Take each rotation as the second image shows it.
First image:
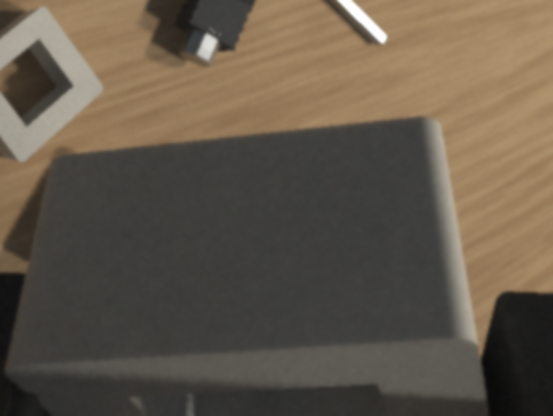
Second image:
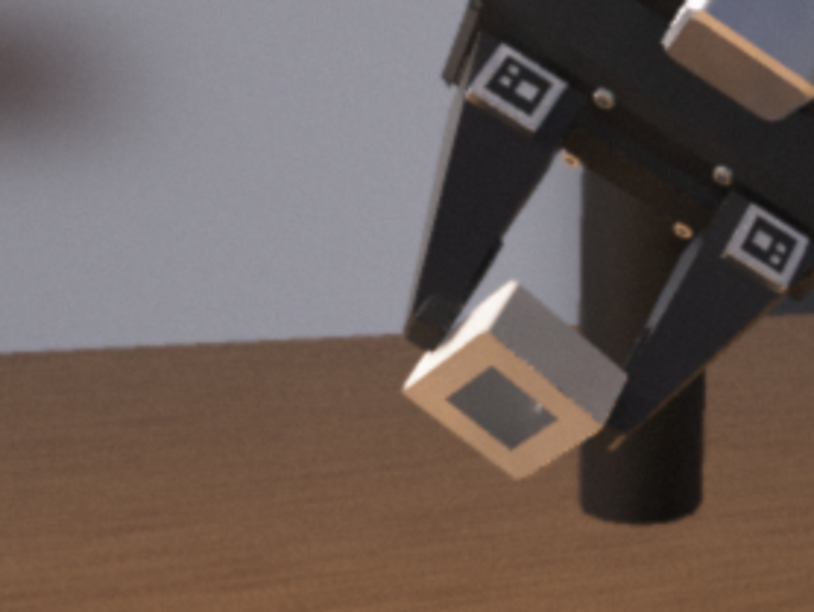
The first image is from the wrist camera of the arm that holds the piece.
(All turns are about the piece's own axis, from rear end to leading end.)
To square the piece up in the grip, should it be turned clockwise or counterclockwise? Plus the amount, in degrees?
15 deg counterclockwise
